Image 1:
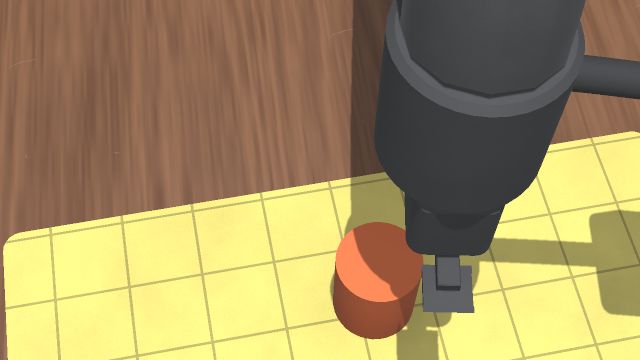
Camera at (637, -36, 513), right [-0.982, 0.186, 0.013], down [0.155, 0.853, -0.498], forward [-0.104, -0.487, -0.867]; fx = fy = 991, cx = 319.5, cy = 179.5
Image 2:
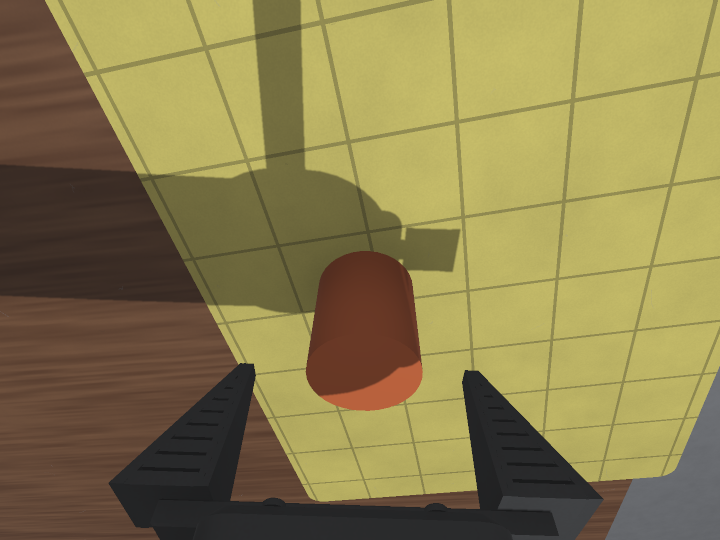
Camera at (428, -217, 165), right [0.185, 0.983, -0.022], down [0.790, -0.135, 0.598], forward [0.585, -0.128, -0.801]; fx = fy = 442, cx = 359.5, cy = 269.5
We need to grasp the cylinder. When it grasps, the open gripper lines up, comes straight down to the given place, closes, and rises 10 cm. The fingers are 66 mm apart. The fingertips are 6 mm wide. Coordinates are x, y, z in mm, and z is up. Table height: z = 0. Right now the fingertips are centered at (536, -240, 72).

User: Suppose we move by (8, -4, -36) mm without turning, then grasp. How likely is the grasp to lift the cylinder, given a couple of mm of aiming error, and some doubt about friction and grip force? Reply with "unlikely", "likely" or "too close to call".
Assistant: too close to call

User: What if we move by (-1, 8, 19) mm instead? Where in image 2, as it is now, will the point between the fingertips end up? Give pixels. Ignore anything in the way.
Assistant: (384, 420)

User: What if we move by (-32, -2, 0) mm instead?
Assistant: (329, 296)
